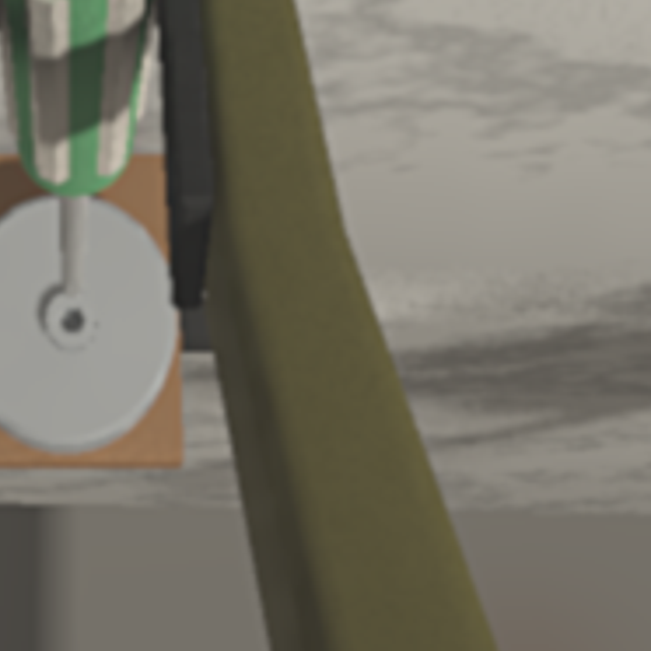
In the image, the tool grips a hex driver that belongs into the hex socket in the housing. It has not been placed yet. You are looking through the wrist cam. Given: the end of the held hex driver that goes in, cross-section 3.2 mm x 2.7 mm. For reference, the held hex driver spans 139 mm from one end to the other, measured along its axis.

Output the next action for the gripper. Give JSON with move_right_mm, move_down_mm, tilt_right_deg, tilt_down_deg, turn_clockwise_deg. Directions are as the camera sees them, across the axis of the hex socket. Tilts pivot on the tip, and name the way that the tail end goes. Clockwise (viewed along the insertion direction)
{"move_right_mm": -0.1, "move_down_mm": 0.0, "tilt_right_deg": 0, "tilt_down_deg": 0, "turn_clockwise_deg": 0}
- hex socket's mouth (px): (71, 319)
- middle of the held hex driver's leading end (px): (72, 286)
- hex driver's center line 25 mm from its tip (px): (72, 249)

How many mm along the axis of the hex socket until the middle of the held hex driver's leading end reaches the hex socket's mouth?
Unclear when looking along the axis: probably 22 to 49 mm. A side view would help.
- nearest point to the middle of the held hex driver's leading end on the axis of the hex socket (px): (71, 286)
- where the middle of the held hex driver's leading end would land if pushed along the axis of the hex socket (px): (72, 319)
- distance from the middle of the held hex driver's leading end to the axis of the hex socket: 0 mm
